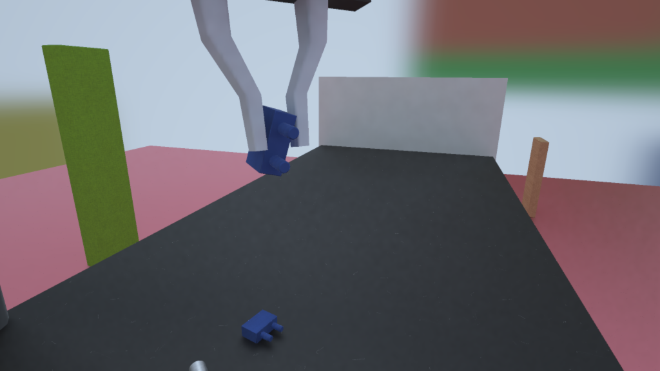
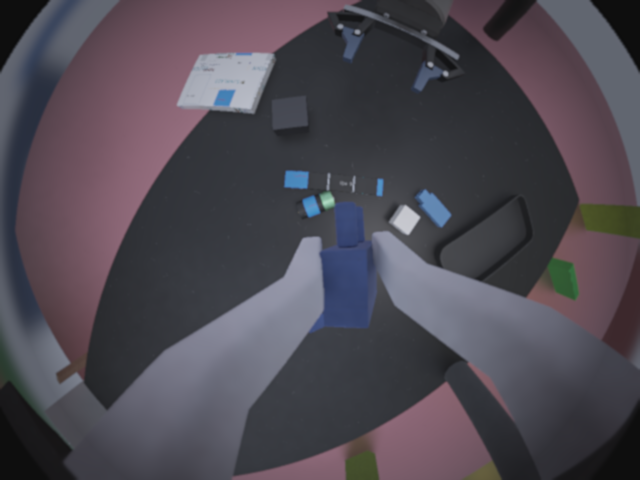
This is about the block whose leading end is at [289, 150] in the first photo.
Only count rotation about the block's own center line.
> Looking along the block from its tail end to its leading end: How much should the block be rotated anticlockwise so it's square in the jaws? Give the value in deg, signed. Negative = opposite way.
-16
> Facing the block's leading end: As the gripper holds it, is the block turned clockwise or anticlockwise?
clockwise
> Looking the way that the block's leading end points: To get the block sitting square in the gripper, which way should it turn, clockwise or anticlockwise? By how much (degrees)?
clockwise, 16°
